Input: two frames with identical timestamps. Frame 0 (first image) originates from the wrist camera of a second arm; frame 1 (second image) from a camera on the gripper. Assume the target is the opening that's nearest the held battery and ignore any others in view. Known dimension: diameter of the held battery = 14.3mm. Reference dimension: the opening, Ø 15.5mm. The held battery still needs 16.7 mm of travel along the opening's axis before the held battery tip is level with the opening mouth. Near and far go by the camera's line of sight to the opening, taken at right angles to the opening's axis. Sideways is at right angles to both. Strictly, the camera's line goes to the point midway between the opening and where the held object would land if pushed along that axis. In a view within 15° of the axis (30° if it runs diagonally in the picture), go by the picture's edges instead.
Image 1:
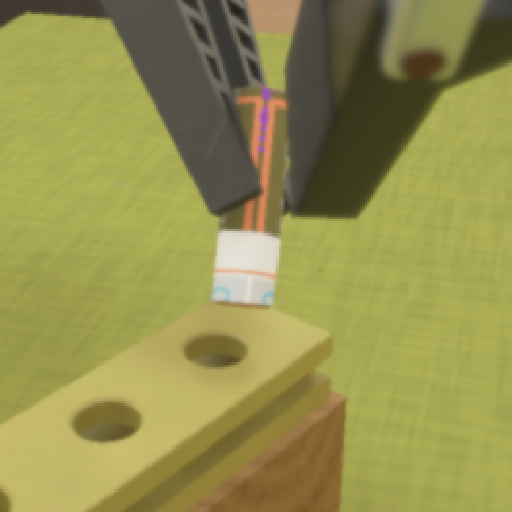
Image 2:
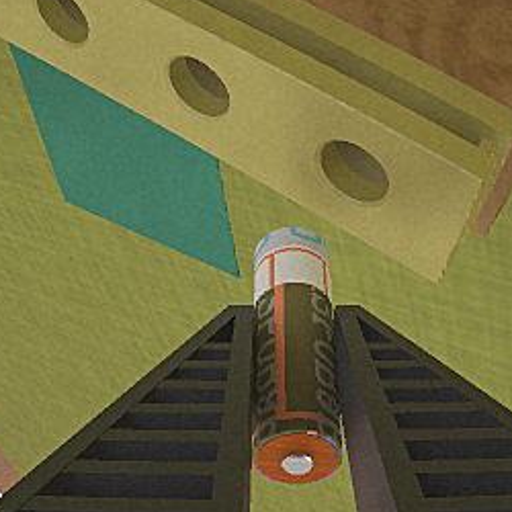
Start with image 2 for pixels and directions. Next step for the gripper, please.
Tilt the held battery's tail end 24° left and 26° farther from the camera, pivoting on its leading end. Move the held battery 10.2 mm closer to the camera. Then guide it straight in.
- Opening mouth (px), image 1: [216, 348]
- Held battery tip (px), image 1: [242, 305]
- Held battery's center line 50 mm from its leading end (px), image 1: [262, 94]
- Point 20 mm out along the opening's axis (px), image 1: [215, 276]
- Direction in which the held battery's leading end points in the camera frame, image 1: [-0.10, 0.99, -0.11]
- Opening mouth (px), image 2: [351, 174]
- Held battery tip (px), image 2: [291, 254]
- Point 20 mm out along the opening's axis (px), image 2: [298, 242]
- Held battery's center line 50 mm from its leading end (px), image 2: [297, 459]
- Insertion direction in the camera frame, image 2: [0.54, -0.69, 0.48]
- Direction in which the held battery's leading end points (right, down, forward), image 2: [0.00, -0.67, 0.74]
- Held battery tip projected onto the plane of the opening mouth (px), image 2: [334, 199]
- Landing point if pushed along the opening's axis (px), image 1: [242, 366]

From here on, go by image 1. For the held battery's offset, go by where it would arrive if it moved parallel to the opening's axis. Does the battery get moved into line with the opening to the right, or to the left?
left
